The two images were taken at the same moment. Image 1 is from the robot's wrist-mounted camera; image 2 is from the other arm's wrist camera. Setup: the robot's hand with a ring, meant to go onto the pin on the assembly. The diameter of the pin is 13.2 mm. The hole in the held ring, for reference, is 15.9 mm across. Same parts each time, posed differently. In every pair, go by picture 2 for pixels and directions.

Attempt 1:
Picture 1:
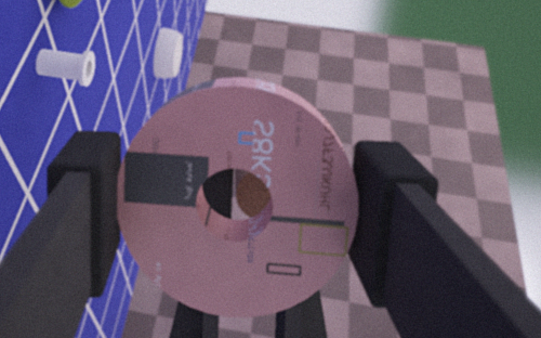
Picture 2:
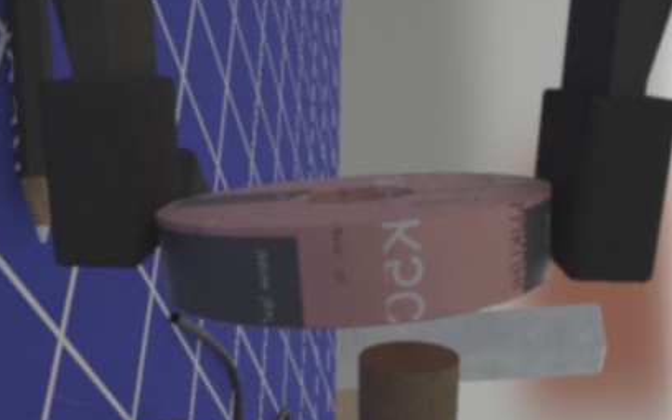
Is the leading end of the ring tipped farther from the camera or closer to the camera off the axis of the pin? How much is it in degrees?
Closer, 2°

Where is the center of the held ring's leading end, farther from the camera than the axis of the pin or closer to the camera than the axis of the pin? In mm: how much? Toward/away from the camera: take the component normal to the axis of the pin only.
Farther, 5.4 mm

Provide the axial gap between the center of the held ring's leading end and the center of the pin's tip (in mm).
9.1 mm

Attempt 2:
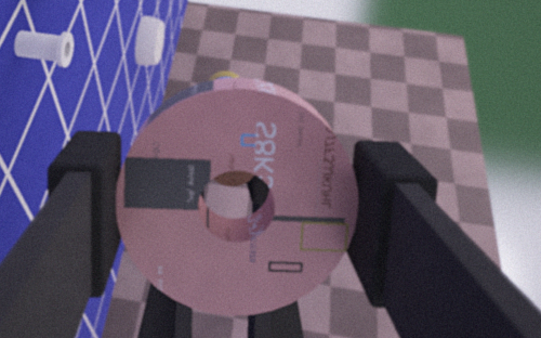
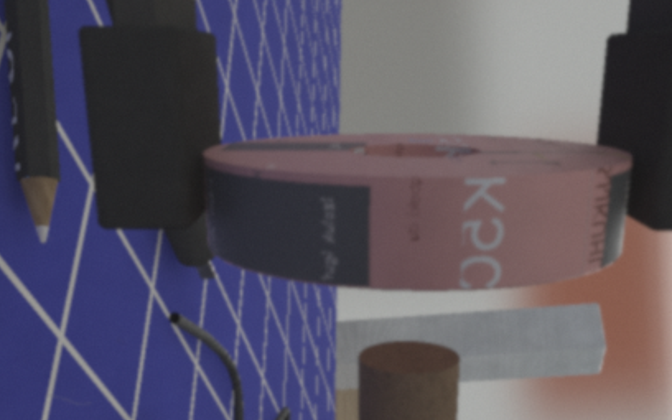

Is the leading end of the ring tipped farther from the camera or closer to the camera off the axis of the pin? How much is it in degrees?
0°

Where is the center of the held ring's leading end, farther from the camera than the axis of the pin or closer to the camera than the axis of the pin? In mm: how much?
0.0 mm

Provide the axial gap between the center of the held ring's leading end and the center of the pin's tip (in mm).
15.2 mm

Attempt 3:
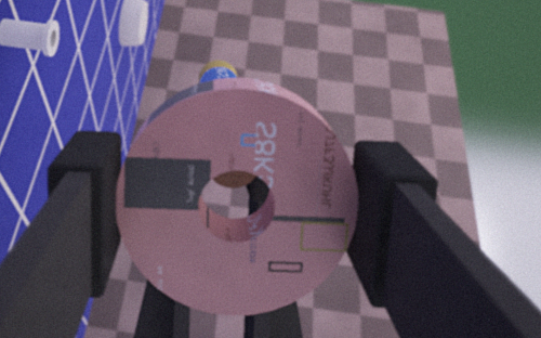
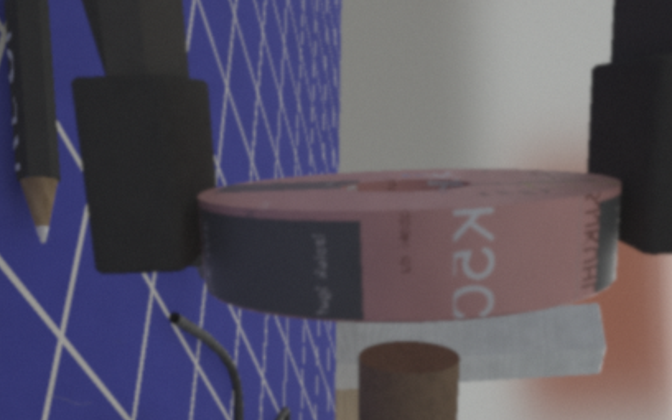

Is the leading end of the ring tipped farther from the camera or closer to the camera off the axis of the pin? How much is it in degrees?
Closer, 3°

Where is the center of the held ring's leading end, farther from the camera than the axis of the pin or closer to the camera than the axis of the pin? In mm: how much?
Closer, 0.7 mm

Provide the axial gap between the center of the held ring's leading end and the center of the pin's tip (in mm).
11.1 mm
